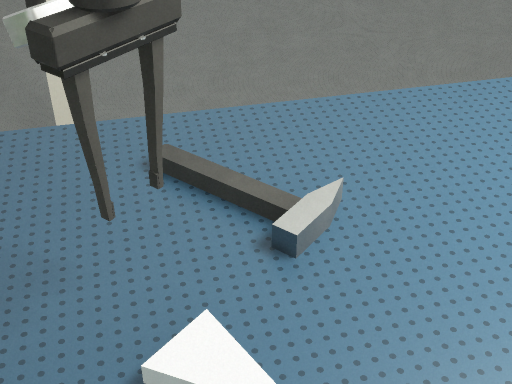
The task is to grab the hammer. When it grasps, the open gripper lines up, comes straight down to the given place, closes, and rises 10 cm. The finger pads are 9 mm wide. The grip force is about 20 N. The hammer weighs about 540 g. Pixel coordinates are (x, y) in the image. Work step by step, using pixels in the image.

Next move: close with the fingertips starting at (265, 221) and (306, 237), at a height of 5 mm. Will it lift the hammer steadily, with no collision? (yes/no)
Way in: a finger hits the hammer at (311, 217).
Answer: no
